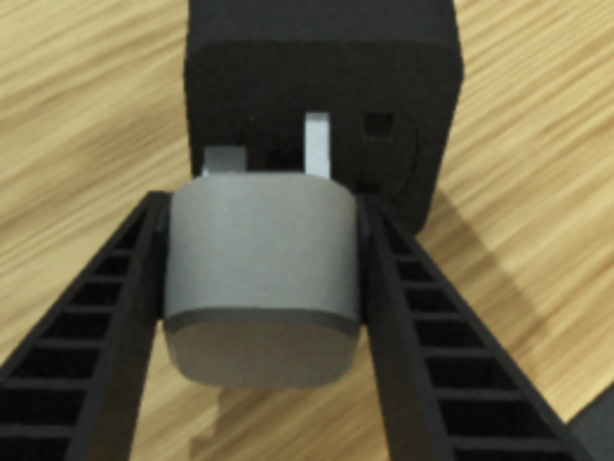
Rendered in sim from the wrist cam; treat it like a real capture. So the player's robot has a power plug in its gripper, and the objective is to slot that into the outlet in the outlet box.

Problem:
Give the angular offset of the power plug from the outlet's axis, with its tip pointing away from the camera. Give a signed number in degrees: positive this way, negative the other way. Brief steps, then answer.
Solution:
If it were straight, the power plug would be seen about 51° from end-on
It's seen about 58° from end-on
Its back end leans 58 - 51 = 7° away from the camera, so its tip points toward the camera
So: -7
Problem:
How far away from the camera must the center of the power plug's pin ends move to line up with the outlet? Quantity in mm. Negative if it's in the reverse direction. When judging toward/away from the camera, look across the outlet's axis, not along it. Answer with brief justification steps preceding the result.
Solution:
Tip at (263, 150), outlet at (326, 161)
Gap along the axis ≈ 4.5 mm
Pushed straight in, it lands at (264, 133)
Its miss has a component of 28.7 px toward the camera
Scale that way ≈ 3.13 px/mm
Offset = 28.7 / 3.13 = 9.2 mm
So: 9.2
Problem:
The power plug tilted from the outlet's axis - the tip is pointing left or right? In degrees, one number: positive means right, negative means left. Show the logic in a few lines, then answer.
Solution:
Tip at (263, 150)
30 mm back along its center line: (261, 291)
If it were straight, that would be at (261, 281)
The difference has a component of 0.5 px left
At about 5.57 px/mm, that's 0.5 / 5.57 = 0.1 mm
Its back end leans asin(0.1 / 30) = 0° that way
So: 0
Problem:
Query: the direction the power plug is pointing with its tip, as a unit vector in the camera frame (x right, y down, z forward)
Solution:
[0.04, -0.88, 0.48]
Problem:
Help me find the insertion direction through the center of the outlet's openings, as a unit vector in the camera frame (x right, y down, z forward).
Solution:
[0.04, -0.81, 0.59]
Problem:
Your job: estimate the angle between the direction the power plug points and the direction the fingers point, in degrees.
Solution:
39°
